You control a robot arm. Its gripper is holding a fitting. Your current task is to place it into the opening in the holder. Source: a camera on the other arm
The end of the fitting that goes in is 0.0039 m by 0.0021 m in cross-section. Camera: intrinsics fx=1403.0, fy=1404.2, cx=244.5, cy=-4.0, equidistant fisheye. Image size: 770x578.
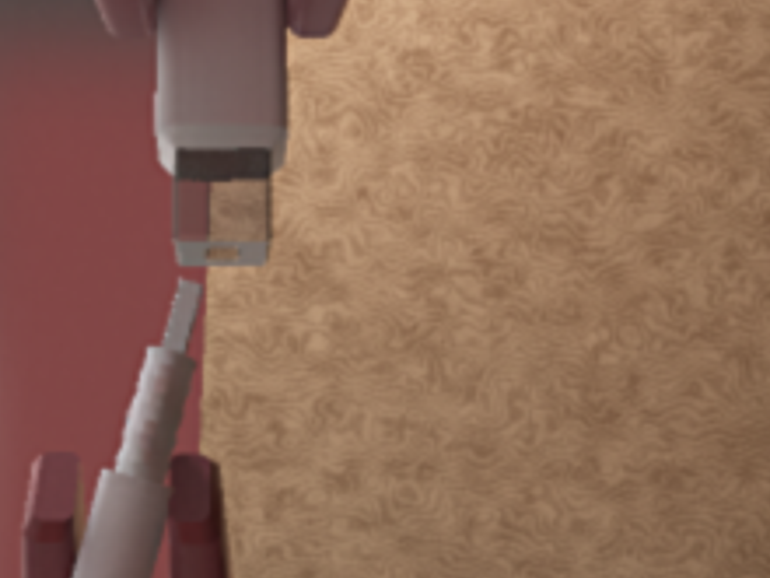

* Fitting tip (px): (191, 285)
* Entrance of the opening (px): (222, 254)
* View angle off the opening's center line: 77 degrees
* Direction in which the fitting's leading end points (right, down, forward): [0.25, -0.90, 0.36]
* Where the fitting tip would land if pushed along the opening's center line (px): (192, 280)
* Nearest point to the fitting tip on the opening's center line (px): (222, 259)
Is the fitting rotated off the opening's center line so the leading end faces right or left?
Right
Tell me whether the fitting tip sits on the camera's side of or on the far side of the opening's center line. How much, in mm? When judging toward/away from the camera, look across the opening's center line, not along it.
Far side, 10 mm
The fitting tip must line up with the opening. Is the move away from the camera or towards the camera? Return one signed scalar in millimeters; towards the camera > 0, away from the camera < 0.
10
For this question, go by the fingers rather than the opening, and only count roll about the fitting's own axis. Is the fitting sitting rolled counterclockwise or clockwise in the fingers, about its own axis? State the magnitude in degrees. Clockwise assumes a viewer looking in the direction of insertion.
Unclear from this view: somewhere between 24 degrees clockwise and 15 degrees counterclockwise. I'd look again from closer, or from another side.
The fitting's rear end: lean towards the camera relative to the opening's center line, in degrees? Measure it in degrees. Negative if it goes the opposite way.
-3
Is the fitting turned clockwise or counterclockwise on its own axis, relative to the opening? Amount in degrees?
Can't tell exactly from this view: probably between 29 degrees clockwise and 10 degrees counterclockwise. A closer look or another angle would help.
